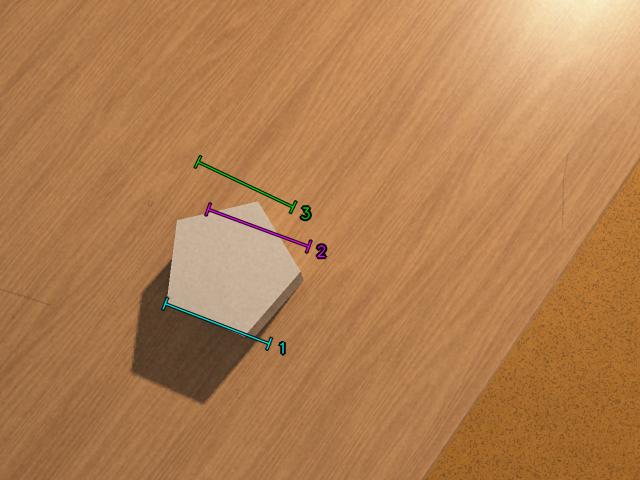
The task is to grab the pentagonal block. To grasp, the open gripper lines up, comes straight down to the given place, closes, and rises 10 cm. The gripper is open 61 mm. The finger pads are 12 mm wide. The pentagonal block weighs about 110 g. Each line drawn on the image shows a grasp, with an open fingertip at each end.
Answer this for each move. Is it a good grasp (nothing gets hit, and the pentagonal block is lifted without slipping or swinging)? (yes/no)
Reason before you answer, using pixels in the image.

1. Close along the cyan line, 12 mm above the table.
Open fingertips: (165, 303) and (269, 343)
Way in: clear.
The fingers overlap it by 26 mm from their tips.
Width at the pads: 45 mm
Once gripped, the pads press on it about 20° from head-on.
Weight: about 110 g
Center of mass: (234, 270), 28 mm horizontally from the middle of where it's gripped
The pads can hold that.
Answer: yes
